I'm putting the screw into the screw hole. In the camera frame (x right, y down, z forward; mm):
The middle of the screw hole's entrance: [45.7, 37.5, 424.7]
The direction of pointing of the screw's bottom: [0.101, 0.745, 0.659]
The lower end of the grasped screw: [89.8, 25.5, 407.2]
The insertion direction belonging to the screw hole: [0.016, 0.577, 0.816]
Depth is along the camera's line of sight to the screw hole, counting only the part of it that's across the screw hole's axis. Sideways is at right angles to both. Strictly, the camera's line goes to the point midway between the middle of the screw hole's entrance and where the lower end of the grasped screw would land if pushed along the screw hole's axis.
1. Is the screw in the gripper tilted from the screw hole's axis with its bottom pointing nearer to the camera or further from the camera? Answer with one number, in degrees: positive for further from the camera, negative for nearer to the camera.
-11

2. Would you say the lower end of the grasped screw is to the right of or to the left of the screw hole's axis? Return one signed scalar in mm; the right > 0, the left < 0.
+42.8

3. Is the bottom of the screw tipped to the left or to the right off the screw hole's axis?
Right
